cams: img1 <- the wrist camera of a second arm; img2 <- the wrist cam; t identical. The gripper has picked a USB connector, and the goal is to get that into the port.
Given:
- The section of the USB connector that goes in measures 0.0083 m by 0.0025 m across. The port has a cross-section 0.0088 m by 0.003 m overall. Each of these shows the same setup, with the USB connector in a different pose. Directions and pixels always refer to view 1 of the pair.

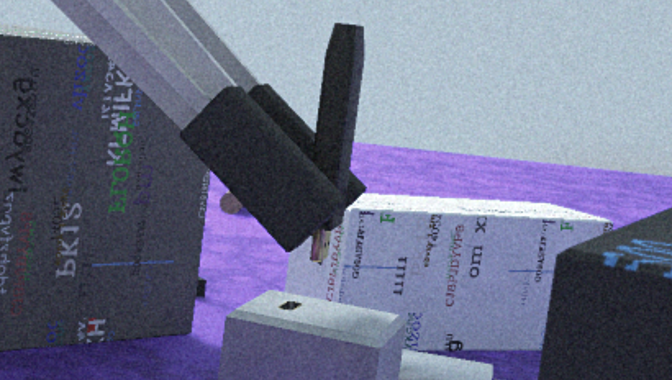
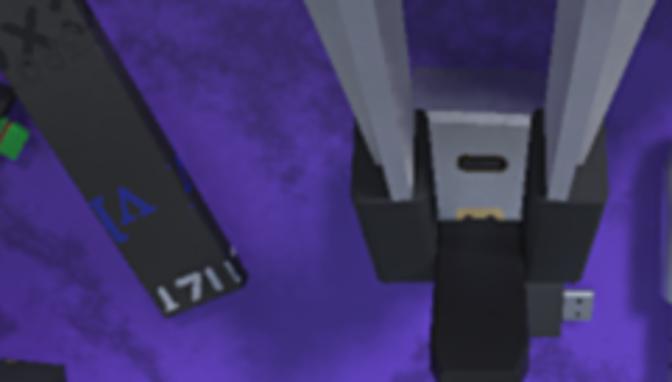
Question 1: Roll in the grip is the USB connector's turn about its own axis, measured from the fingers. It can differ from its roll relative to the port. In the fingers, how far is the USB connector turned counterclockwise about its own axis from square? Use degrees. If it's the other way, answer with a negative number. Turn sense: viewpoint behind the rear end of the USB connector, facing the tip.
0
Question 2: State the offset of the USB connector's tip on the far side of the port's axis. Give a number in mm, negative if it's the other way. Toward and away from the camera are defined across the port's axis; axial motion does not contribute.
-1.4
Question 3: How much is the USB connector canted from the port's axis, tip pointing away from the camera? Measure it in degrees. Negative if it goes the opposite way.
0
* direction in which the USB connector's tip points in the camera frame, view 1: [-0.11, 0.99, 0.10]

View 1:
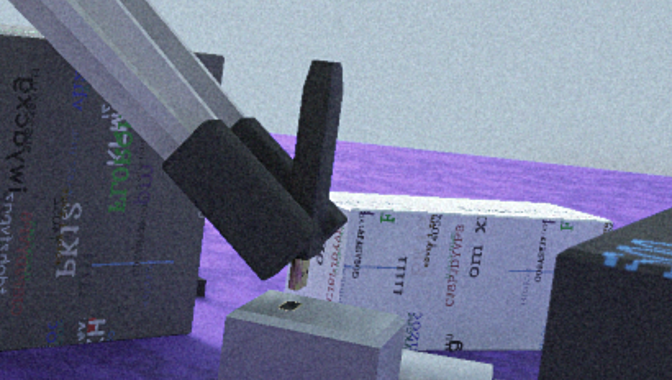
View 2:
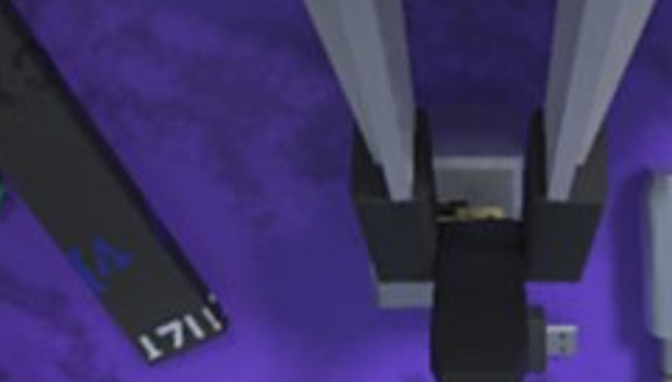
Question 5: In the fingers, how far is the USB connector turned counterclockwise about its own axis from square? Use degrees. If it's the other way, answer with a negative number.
0
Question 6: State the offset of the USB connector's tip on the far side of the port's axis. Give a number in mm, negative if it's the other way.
6.0
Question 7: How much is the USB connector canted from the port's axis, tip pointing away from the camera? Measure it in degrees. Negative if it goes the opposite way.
-1
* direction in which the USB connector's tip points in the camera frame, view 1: [-0.12, 0.99, 0.09]

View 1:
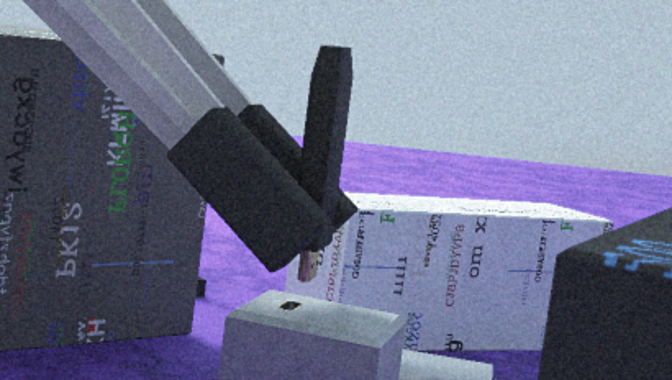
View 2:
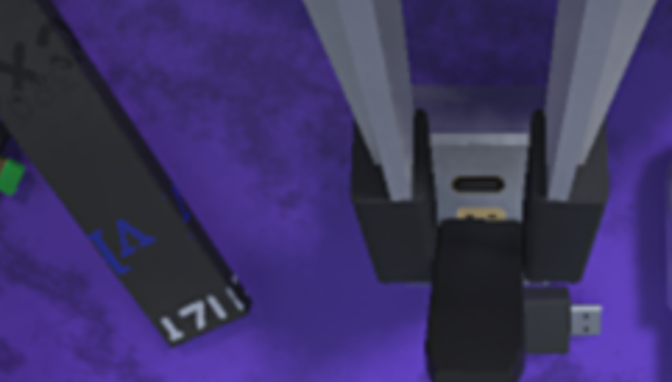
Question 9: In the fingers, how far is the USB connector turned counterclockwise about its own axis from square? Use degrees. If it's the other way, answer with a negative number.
0
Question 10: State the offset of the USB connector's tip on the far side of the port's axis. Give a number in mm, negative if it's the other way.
-0.2
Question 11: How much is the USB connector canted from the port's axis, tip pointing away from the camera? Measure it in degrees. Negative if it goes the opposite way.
1
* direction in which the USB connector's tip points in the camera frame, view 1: [-0.11, 0.99, 0.12]

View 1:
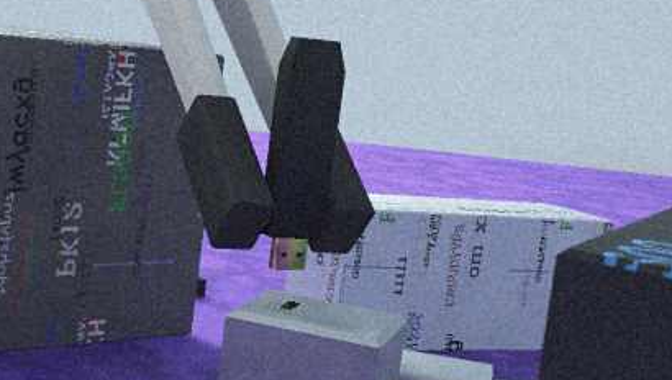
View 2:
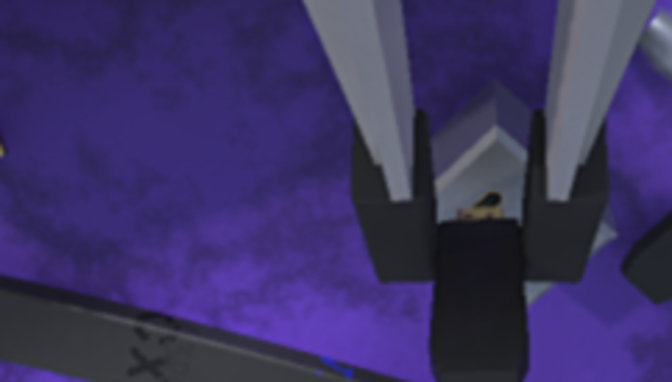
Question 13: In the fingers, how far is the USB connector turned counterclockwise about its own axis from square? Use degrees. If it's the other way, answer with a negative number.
3
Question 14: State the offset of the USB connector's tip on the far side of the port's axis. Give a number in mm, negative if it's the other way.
2.2
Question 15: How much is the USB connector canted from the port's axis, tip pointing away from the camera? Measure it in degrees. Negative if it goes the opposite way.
0
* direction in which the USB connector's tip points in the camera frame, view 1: [-0.11, 0.99, 0.10]
